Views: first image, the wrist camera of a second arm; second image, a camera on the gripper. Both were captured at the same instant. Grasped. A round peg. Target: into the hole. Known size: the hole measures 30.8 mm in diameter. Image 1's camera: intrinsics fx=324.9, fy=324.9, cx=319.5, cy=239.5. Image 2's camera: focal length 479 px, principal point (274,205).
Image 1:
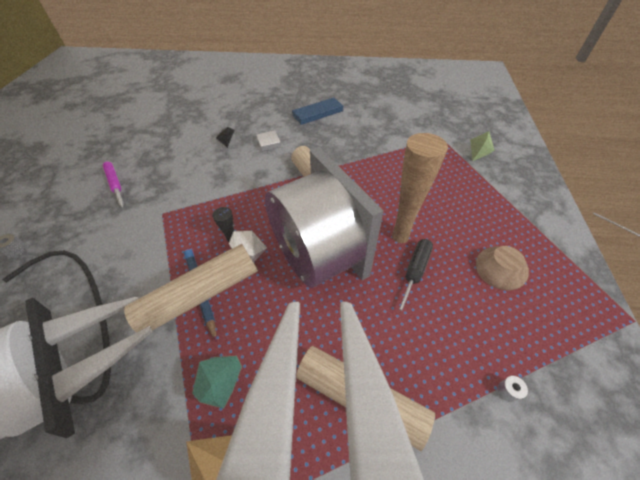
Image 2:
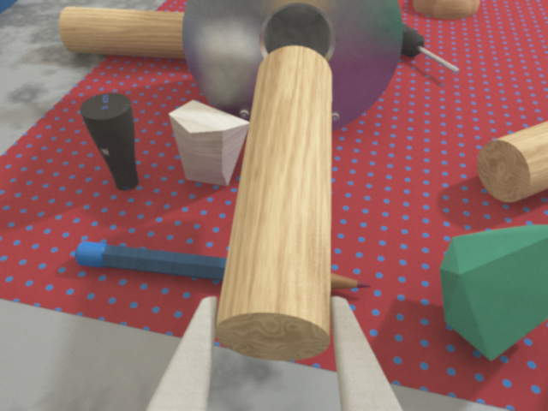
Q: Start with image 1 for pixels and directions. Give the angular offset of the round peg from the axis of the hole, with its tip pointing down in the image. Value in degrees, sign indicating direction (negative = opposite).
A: -4
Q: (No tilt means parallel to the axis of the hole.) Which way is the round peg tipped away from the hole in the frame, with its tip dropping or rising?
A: rising
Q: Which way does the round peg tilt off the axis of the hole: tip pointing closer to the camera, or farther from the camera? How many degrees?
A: closer, 7°
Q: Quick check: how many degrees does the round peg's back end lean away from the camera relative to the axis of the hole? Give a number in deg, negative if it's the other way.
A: 7
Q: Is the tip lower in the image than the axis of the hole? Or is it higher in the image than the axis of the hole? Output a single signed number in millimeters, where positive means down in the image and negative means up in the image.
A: -2
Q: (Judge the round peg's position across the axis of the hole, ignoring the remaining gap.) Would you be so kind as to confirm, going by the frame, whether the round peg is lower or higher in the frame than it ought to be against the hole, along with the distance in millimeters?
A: Higher, 2 mm
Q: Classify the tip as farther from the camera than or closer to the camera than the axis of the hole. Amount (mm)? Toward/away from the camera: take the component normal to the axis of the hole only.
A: closer, 3 mm
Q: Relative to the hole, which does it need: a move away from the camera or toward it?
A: away
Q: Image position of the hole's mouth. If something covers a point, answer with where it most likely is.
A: (289,240)
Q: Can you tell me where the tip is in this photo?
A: (249,257)
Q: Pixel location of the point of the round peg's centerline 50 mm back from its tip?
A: (198,285)
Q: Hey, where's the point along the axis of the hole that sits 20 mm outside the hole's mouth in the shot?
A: (270,249)
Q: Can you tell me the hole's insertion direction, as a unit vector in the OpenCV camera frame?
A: [0.85, -0.42, 0.31]
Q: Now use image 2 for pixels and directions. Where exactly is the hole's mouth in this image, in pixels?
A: (297,41)
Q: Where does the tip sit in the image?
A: (294,78)
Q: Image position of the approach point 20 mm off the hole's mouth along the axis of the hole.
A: (295,62)
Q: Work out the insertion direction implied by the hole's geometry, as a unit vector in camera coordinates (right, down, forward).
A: [0.06, -0.69, 0.72]
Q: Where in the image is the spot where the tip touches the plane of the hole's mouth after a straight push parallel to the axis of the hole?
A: (297,34)
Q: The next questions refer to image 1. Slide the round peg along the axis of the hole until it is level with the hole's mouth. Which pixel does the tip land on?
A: (289,238)
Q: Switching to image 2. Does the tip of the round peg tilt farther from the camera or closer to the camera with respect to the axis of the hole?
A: closer
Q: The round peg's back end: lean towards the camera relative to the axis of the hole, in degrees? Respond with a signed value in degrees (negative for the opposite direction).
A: -8
